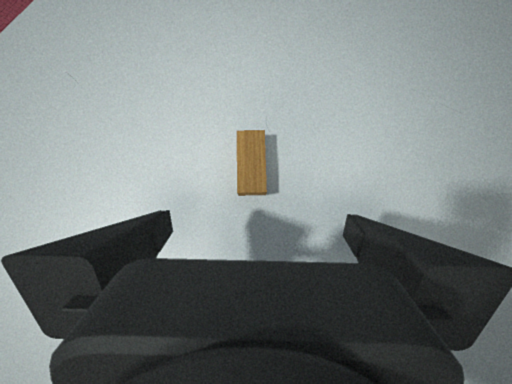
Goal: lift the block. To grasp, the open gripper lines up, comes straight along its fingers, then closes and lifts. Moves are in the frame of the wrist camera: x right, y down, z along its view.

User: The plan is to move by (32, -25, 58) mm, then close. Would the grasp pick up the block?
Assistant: No.

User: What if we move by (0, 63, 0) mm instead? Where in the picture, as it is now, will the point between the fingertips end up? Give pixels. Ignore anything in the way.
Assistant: (257, 327)

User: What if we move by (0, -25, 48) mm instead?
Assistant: (257, 184)

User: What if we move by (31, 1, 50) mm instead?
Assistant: (295, 215)

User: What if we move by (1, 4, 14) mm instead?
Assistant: (259, 225)

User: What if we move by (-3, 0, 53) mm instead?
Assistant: (253, 213)

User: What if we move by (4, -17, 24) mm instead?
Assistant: (262, 193)

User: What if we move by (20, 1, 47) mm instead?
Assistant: (281, 215)

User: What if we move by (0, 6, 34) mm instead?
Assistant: (257, 224)
